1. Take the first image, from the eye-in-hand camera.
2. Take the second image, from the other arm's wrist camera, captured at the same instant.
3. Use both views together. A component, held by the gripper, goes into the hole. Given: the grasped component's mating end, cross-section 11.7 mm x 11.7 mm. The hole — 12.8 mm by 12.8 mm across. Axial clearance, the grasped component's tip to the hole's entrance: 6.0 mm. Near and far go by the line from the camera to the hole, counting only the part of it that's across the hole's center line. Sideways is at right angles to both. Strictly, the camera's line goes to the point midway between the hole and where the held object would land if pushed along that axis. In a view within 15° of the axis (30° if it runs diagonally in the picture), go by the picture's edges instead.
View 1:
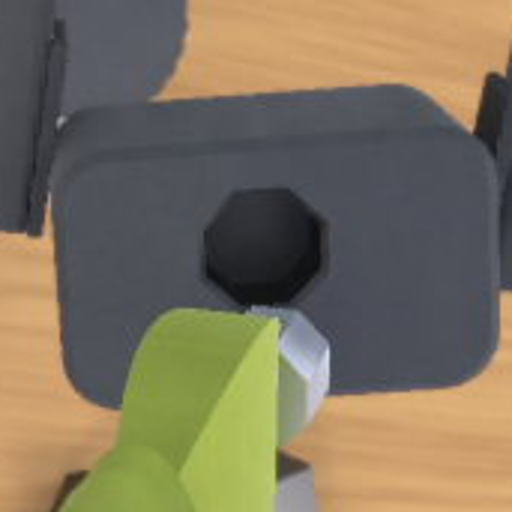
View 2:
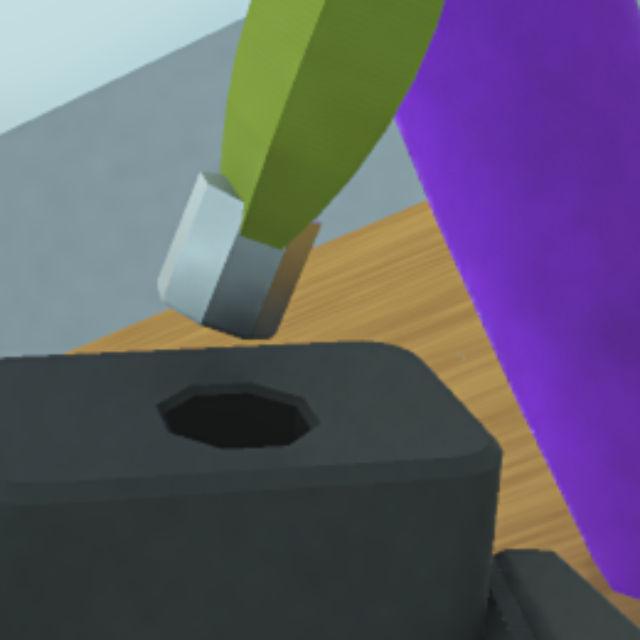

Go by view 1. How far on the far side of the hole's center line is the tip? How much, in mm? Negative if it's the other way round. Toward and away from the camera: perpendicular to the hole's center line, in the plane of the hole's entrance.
+9.8

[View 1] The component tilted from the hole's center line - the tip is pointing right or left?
right

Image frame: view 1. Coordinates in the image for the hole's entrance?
[263, 251]

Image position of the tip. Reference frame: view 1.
[276, 358]

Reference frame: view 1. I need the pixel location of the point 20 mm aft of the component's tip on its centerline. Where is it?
[231, 425]

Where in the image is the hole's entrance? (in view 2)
[237, 414]

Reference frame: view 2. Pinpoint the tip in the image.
[213, 313]

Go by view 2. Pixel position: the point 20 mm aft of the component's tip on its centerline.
[290, 123]

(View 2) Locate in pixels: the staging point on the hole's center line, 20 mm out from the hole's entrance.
[246, 205]

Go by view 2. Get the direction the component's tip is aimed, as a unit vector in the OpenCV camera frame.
[-0.35, 0.91, 0.22]

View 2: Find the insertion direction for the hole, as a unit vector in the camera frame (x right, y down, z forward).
[-0.02, 0.95, 0.31]

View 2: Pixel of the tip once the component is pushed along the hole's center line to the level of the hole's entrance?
[211, 371]

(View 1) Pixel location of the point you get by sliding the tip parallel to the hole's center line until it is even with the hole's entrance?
[269, 340]
